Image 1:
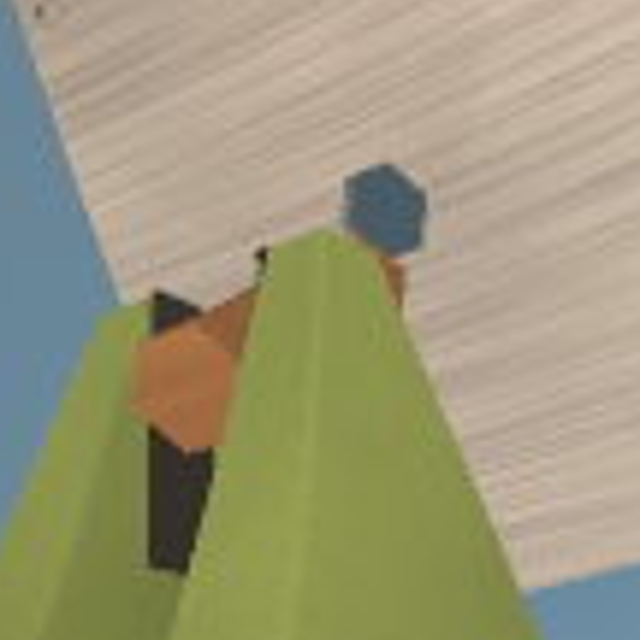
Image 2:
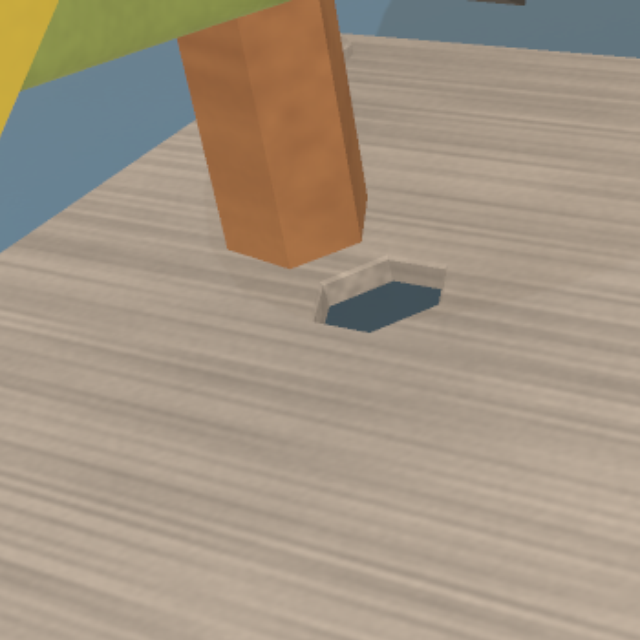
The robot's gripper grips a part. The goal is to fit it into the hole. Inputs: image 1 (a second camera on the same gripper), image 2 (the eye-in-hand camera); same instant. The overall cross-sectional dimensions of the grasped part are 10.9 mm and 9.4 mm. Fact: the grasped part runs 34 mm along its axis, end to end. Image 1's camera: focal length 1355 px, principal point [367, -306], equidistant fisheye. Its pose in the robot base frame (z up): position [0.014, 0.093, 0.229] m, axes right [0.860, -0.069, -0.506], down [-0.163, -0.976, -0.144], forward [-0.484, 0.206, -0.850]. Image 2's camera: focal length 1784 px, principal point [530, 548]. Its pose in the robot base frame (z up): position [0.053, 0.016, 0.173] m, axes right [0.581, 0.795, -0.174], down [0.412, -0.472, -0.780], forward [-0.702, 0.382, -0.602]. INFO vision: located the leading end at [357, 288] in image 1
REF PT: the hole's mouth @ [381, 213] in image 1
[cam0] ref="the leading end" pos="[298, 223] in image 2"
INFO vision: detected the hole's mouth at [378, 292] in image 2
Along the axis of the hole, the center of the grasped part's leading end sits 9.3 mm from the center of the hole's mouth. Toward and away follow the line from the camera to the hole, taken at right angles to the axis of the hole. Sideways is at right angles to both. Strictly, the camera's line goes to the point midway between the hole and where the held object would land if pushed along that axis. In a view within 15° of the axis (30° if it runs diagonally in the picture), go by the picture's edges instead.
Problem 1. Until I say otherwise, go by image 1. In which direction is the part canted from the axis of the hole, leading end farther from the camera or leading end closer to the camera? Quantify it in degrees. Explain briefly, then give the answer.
If it were straight, the part would be seen about 34° from end-on
It's seen about 26° from end-on
Its rear end leans 34 - 26 = 8° closer to the camera, so its leading end points farther from the camera
=> 8° farther

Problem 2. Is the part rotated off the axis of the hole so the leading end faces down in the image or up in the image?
Up
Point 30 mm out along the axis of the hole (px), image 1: [202, 275]
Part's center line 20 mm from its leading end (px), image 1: [268, 343]
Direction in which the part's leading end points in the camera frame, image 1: [0.36, 0.17, 0.92]
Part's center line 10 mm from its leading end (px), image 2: [273, 98]
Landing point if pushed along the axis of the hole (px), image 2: [330, 334]
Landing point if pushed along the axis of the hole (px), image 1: [404, 267]

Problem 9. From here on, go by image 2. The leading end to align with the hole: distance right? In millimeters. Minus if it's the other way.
4.3

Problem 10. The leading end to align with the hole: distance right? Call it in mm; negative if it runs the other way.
4.3
